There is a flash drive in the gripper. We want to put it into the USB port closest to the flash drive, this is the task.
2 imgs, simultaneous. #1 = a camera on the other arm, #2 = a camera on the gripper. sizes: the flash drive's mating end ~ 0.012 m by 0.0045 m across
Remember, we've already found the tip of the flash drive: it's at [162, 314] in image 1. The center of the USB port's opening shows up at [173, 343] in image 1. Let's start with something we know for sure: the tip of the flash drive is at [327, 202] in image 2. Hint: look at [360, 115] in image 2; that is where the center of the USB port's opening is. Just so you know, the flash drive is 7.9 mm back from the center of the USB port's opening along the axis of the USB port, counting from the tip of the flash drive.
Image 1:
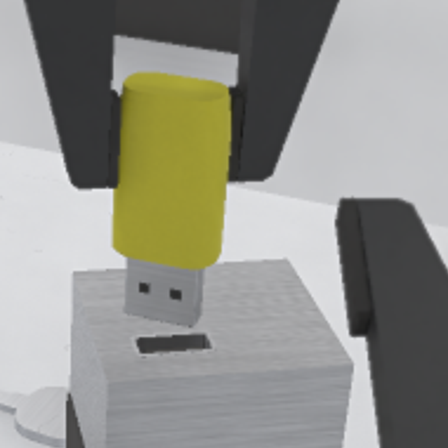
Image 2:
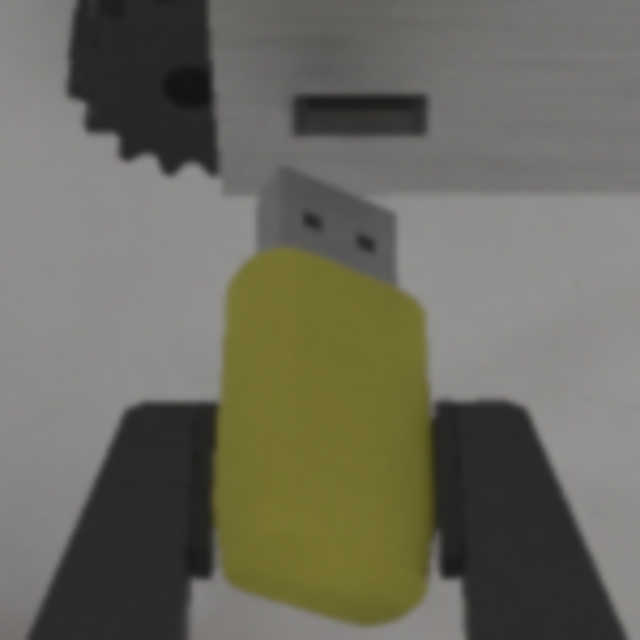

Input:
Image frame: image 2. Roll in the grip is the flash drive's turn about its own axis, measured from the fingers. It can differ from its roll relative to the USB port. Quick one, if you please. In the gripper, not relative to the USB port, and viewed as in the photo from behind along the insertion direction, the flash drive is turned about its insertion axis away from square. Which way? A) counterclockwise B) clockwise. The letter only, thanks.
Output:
B
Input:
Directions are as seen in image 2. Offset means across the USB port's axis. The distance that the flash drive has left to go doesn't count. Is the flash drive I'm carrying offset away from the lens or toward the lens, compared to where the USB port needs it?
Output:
It's offset away from the lens.
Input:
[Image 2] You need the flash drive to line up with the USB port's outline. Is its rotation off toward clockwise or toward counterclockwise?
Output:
It's off toward clockwise.
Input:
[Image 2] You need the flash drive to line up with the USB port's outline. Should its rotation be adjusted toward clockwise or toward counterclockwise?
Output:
It should be adjusted toward counterclockwise.
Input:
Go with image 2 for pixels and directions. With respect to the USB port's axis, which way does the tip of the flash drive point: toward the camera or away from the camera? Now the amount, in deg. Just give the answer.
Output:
0°
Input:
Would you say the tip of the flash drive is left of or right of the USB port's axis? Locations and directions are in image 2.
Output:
left
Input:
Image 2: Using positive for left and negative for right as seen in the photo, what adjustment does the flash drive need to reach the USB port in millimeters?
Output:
-3.1 mm
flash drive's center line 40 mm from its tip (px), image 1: [175, 86]
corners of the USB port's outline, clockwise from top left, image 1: [134, 338], [205, 333], [212, 349], [140, 354]
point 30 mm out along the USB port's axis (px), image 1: [183, 183]
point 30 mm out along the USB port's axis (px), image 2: [365, 368]
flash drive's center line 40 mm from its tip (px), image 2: [325, 581]
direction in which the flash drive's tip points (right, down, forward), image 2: [0.01, -0.79, 0.62]
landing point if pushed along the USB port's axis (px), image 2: [327, 142]
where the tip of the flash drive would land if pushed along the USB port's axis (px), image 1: [160, 355]
